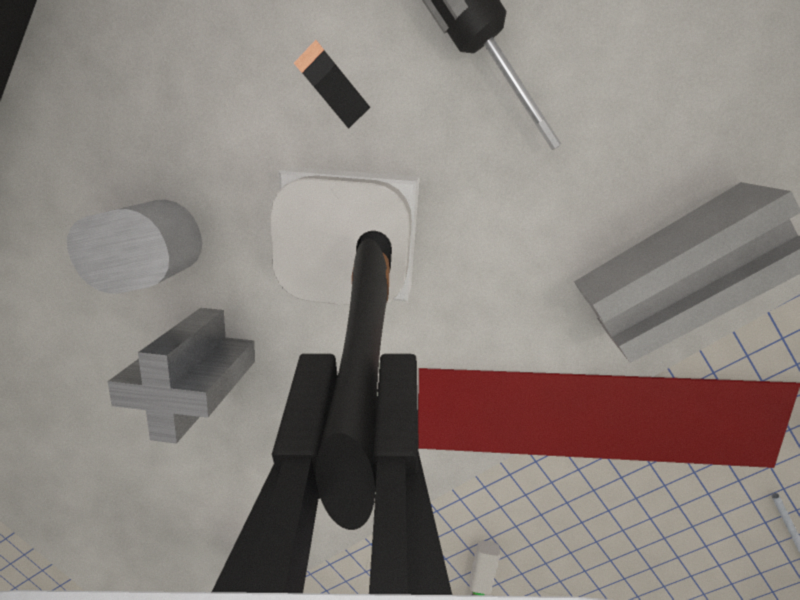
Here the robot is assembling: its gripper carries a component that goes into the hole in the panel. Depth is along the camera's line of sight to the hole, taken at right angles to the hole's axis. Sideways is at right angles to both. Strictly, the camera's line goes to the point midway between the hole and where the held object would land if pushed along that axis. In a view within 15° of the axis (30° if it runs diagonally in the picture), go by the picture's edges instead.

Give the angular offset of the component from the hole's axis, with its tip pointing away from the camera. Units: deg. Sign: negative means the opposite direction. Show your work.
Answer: Tip at (372, 271)
50 mm back along its center line: (357, 390)
If it were straight, that would be at (335, 339)
The difference has a component of 38.7 px away from the camera
At about 4.16 px/mm, that's 38.7 / 4.16 = 9.3 mm
Its tail end leans asin(9.3 / 50) = 11° that way, so its tip points toward the camera
=> -11

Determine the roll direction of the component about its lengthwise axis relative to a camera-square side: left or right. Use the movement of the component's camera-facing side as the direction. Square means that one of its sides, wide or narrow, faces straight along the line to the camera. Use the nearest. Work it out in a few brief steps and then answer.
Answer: Across its tip, its midline runs from (355, 271) to (388, 271)
Square to the camera, that would run from (355, 269) to (388, 273)
So it's rolled about 8° left
=> Left

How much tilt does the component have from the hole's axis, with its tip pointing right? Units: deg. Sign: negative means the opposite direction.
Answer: -11

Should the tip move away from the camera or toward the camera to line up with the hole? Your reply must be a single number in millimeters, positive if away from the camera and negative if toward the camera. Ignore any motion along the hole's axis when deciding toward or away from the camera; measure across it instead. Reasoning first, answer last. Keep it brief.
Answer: Tip at (372, 271), hole at (373, 257)
Gap along the axis ≈ 9.6 mm
Pushed straight in, it lands at (376, 262)
Its miss has a component of 3.3 px away from the camera
Scale that way ≈ 2.96 px/mm
Offset = 3.3 / 2.96 = 1.1 mm
=> -1.1

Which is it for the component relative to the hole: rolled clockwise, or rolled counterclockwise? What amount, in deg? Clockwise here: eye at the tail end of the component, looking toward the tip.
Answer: Counterclockwise, 3°

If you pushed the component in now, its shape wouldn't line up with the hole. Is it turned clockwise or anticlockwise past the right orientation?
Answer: It's turned anticlockwise past it.

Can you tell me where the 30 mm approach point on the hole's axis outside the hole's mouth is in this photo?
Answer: (356, 285)

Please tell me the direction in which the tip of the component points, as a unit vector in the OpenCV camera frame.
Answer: [0.02, -0.57, 0.82]

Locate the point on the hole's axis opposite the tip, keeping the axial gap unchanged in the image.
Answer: (368, 265)
